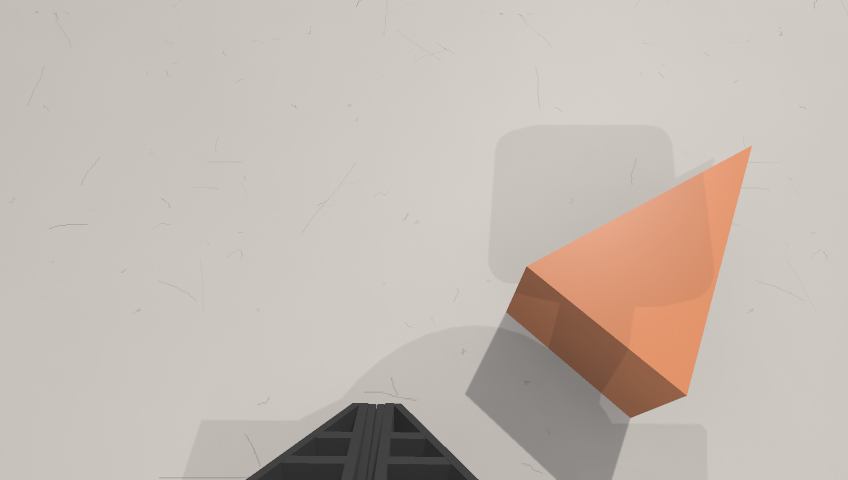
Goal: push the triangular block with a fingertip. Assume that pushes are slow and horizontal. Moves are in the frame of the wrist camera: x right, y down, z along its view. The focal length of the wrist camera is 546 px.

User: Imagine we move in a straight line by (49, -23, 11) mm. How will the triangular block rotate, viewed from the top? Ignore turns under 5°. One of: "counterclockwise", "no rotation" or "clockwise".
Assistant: no rotation

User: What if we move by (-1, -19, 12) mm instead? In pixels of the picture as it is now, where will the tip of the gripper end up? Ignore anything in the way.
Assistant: (376, 325)

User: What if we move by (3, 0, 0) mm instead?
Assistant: (392, 419)

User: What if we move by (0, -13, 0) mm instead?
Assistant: (377, 360)
